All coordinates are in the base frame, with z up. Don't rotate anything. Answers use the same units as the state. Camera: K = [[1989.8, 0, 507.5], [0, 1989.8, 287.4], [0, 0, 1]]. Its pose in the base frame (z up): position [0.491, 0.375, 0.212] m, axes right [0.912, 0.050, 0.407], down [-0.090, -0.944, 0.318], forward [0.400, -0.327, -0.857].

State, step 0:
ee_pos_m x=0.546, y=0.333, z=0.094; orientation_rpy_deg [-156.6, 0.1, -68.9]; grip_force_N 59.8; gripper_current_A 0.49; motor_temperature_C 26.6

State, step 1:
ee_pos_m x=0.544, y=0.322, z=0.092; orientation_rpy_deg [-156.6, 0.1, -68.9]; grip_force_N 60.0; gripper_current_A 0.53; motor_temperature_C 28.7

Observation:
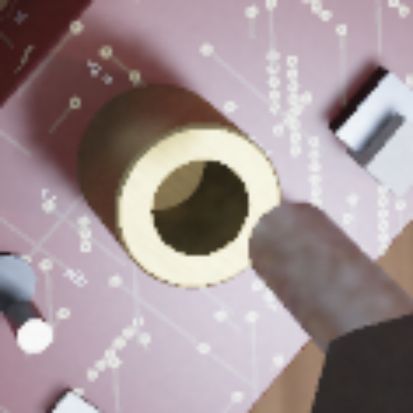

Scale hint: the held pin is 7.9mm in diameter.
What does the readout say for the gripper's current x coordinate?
0.544 m

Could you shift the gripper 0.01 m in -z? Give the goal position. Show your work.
Now at x=0.544, y=0.322, z=0.092
Move by x=0.000, y=0.000, z=-0.010
x: 0.544 + 0.000 = 0.544
y: 0.322 + 0.000 = 0.322
z: 0.092 - 0.010 = 0.082
Answer: x=0.544, y=0.322, z=0.082

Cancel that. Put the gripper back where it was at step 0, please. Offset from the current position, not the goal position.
x=0.002, y=0.011, z=0.002
